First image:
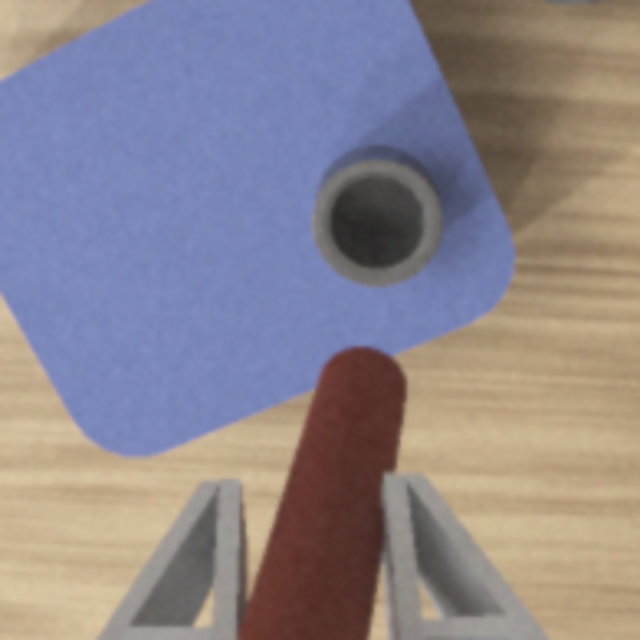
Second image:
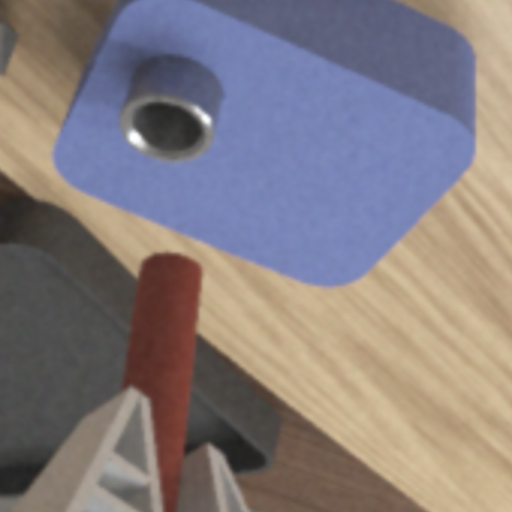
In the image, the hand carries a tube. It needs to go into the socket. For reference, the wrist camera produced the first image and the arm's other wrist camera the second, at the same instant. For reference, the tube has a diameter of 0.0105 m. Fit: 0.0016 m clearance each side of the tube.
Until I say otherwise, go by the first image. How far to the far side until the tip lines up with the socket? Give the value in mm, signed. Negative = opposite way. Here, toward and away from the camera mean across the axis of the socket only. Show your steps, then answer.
The first image: tip at [362, 387], socket at [377, 224]
The second image: tip at [171, 270], socket at [165, 130]
Let g be the gap along the axis, d the offset away from the first image's camera, and s the offset to the right in the first image
s ≈ -2.1 mm
In the first image it looks 18.8 mm out along the axis: 0.25 g + 0.97 d + 0.02 s = 18.8
In the second image it looks 21.9 mm out along the axis: 0.74 g - 0.56 d - 0.38 s = 21.9
Solving: g = 36.2 mm, d = 10.1 mm
Answer: -10.1

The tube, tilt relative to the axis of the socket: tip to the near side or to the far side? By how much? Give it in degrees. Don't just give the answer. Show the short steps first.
If it were straight, the tube would be seen about 22° from end-on
It's seen about 26° from end-on
Its back end leans 26 - 22 = 4° to the far side, so its tip points to the near side
Answer: 4° to the near side

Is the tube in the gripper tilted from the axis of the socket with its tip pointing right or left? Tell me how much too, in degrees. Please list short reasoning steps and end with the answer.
Tip at [362, 387]
30 mm back along its center line: [331, 523]
If it were straight, that would be at [361, 510]
The difference has a component of 30.0 px left
At about 10.65 px/mm, that's 30.0 / 10.65 = 2.8 mm
Its back end leans asin(2.8 / 30) = 5° that way, so its tip points right
Answer: 5° right

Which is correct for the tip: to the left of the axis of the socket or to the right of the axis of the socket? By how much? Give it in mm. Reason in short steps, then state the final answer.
Tip at [362, 387], socket at [377, 224]
Gap along the axis ≈ 36.1 mm
Pushed straight in, it lands at [363, 293]
Its miss has a component of 14.5 px left
Scale that way ≈ 6.95 px/mm
Offset = 14.5 / 6.95 = 2.1 mm
Answer: 2.1 mm left
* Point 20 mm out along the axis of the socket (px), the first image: [378, 264]
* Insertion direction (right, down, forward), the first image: [0.05, -0.42, 0.91]
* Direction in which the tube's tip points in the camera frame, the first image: [0.15, -0.46, 0.87]
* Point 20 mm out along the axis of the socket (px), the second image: [142, 209]
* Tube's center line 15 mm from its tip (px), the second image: [161, 348]
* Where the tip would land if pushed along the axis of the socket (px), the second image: [210, 117]
